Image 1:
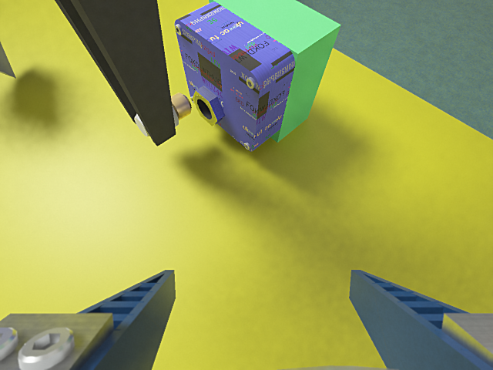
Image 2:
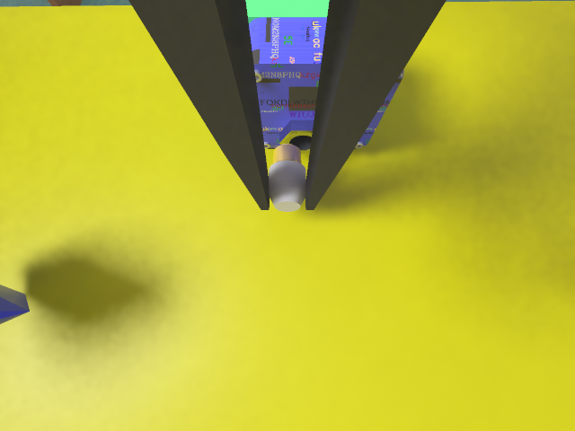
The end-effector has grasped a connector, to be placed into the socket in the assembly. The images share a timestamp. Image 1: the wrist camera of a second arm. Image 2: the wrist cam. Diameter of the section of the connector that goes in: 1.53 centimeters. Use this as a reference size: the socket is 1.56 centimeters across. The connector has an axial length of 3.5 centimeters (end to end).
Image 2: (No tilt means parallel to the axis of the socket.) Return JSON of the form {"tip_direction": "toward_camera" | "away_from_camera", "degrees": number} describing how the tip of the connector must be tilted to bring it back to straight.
{"tip_direction": "toward_camera", "degrees": 5}
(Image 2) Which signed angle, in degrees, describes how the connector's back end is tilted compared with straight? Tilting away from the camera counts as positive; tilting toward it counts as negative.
-5°
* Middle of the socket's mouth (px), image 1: (204, 109)
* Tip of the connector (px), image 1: (186, 102)
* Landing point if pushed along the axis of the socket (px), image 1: (195, 96)
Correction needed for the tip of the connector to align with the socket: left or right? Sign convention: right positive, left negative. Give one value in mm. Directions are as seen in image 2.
8.8
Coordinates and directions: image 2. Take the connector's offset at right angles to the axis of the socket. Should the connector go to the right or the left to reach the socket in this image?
The right
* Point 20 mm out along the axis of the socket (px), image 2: (303, 174)
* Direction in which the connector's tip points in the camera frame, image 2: [-0.01, -0.92, 0.38]
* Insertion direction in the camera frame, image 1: [0.72, -0.61, 0.32]
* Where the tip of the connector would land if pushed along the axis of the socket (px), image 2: (287, 138)
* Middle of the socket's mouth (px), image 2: (302, 143)
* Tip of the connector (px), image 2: (287, 149)
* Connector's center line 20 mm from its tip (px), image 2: (287, 180)
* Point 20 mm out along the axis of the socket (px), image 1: (181, 124)
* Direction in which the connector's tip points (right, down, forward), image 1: [0.71, -0.57, 0.40]
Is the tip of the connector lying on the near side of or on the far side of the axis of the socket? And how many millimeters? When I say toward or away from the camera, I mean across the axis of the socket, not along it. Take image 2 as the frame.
5.2 mm to the near side
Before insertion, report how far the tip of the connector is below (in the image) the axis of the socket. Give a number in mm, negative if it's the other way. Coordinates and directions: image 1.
-10.0
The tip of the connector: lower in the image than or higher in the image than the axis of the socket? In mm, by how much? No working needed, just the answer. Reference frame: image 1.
10.0 mm higher
